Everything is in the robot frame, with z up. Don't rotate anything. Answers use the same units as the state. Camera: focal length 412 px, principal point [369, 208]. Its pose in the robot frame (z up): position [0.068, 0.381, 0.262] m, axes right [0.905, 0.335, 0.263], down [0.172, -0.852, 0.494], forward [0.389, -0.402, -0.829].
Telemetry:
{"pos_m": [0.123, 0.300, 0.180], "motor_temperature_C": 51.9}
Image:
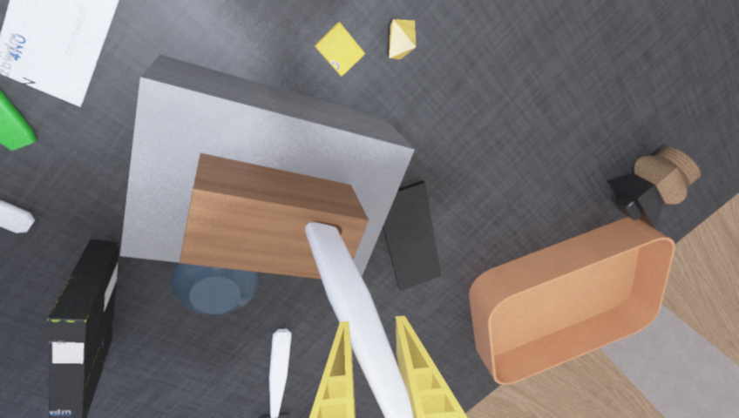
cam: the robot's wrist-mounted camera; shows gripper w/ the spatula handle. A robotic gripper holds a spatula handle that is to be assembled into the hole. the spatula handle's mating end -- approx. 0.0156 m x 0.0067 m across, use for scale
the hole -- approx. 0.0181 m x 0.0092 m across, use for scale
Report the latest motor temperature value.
51.9 C

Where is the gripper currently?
[0.123, 0.300, 0.180]

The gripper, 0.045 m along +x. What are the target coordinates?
[0.168, 0.300, 0.180]
